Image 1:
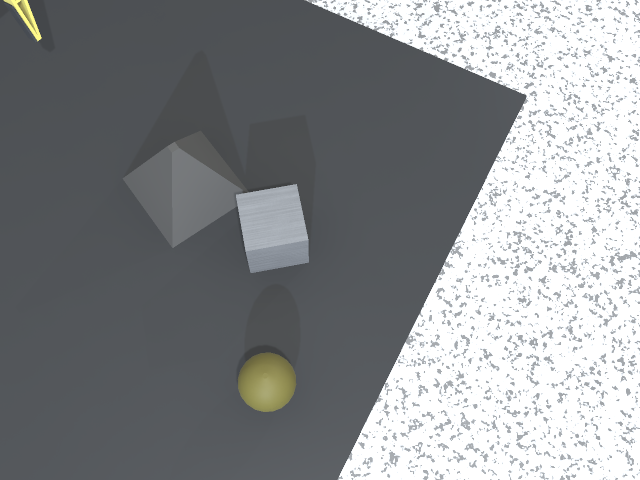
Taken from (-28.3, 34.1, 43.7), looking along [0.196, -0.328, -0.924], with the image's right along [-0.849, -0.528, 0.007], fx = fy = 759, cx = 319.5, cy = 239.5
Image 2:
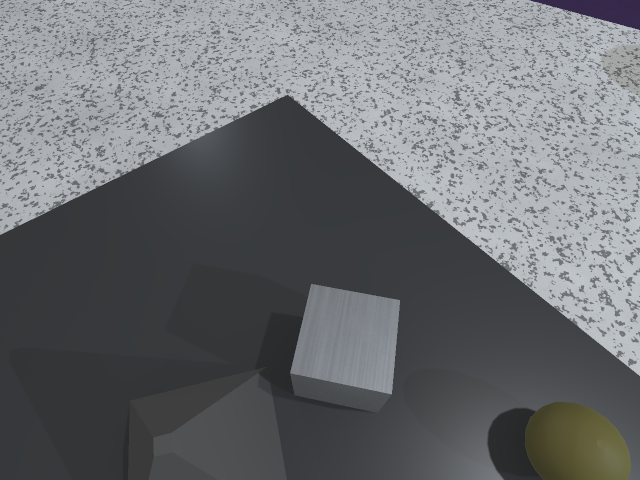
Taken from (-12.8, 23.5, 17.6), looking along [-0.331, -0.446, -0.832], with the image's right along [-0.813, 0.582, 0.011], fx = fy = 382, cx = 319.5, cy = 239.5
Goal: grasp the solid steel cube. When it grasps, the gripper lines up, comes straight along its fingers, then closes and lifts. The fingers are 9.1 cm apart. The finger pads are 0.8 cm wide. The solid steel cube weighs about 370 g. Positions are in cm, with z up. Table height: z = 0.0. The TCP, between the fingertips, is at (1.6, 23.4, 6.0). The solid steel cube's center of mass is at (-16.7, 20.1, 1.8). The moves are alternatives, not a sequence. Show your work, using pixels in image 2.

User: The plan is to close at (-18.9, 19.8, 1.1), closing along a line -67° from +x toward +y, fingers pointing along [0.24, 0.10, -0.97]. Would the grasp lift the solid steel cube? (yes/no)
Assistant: Open fingertips: (294, 275) and (474, 374)
Their height above the table: 1.1 cm
Way in: clear.
The fingers overlap it by 2.2 cm from their tips.
They meet a corner or a slope.
That's too steep for friction to hold.
Answer: no

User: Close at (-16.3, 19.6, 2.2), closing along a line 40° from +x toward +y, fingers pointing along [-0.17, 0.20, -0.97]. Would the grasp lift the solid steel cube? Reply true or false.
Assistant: Open fingertips: (297, 468) and (352, 253)
Their height above the table: 2.2 cm
Way in: clear.
The fingers overlap it by 1.6 cm from their tips.
Width at the pads: 3.6 cm
Once gripped, the pads press on it head-on.
Weight: about 370 g
Center of mass: (345, 349)
The pads can hold that.
Answer: true

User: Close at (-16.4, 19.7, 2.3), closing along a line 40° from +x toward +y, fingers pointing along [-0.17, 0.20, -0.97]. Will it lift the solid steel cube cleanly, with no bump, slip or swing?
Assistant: Open fingertips: (304, 467) and (357, 251)
Their height above the table: 2.3 cm
Way in: clear.
The fingers overlap it by 1.5 cm from their tips.
Width at the pads: 3.6 cm
Once gripped, the pads press on it head-on.
Weight: about 370 g
Center of mass: (345, 349)
The pads can hold that.
Answer: Yes
